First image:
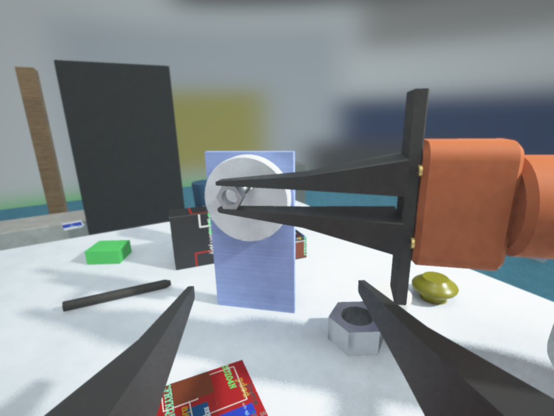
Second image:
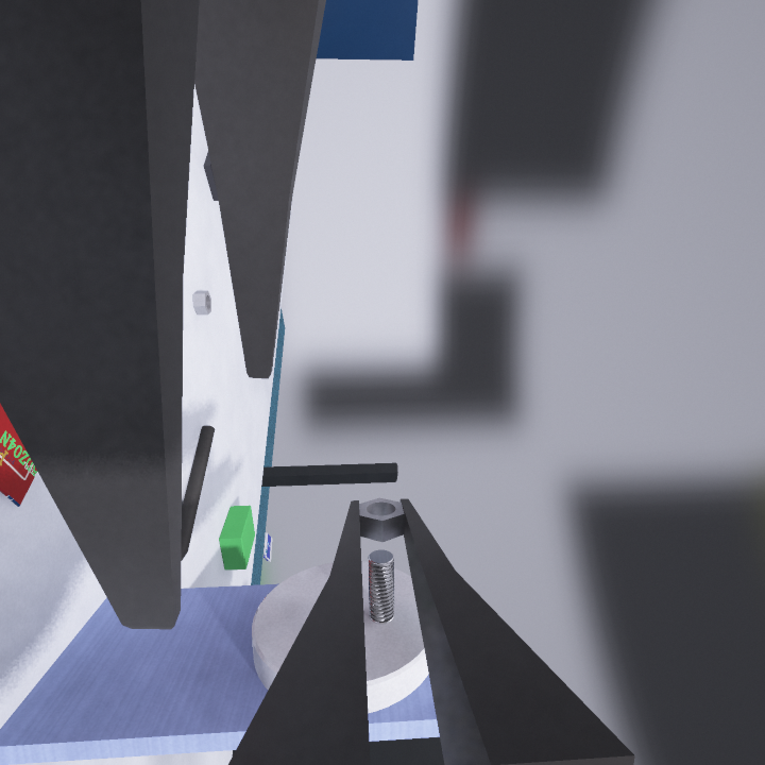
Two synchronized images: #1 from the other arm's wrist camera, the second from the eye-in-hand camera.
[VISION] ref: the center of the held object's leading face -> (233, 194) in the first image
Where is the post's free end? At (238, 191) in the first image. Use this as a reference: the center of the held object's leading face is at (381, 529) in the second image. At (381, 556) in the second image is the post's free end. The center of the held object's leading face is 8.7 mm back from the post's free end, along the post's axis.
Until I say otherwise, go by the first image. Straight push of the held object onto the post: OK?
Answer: Yes. It's lined up and straight, so slide it straight on.
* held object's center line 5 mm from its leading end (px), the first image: (230, 196)
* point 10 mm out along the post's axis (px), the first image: (232, 195)
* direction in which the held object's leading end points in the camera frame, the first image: [0.21, -0.28, 0.94]
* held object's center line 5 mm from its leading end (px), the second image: (381, 514)
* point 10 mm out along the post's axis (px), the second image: (380, 525)
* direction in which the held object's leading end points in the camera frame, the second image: [0.01, 0.98, 0.21]
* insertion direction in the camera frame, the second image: [0.01, 0.98, 0.20]
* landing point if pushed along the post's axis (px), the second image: (381, 556)
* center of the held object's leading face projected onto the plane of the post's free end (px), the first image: (238, 191)
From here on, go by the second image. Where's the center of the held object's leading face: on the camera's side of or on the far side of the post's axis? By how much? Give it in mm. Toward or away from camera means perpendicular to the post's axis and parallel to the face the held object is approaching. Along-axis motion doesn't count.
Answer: far side, 0.1 mm
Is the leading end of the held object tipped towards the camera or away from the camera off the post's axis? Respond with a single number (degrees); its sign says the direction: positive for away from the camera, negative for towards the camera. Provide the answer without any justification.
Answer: 0.4
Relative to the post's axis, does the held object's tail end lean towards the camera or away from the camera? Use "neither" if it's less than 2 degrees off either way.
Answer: neither
